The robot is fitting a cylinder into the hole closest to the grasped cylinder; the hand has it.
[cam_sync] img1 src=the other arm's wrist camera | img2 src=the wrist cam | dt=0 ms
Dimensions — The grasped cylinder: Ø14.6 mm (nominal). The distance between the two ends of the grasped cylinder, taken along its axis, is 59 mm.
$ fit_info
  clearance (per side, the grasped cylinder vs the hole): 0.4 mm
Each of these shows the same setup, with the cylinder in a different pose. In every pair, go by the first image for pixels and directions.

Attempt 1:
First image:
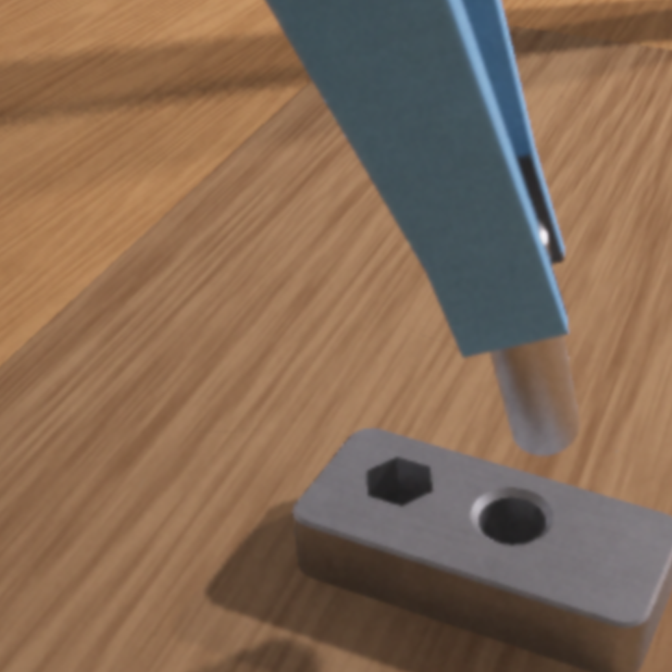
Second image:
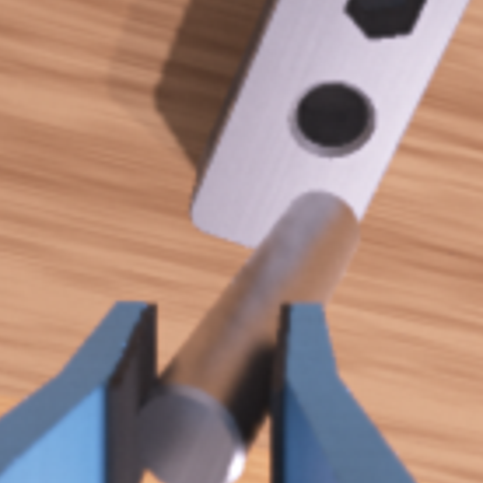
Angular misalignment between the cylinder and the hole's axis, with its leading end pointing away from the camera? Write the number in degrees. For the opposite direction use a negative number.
17.7
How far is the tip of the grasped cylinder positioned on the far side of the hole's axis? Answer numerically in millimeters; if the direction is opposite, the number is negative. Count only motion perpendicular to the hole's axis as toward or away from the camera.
-1.9
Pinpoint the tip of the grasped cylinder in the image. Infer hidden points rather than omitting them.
[545, 428]

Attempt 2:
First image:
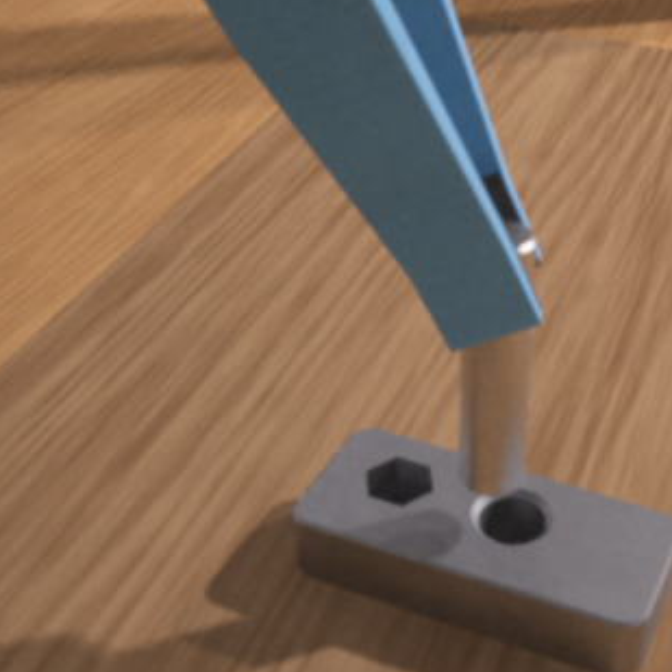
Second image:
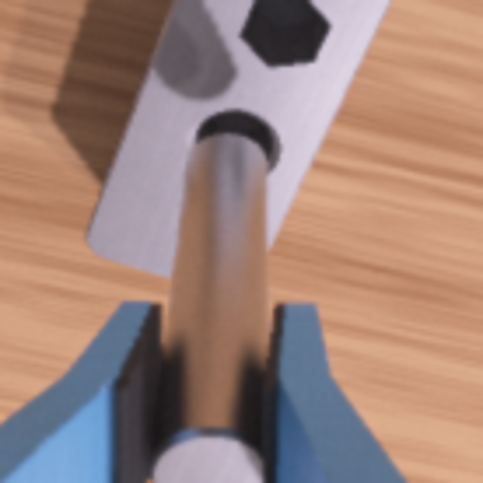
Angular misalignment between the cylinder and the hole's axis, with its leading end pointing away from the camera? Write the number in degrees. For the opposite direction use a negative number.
-4.0
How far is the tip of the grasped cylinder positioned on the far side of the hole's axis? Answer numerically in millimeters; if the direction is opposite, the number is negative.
0.0
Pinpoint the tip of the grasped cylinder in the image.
[492, 477]
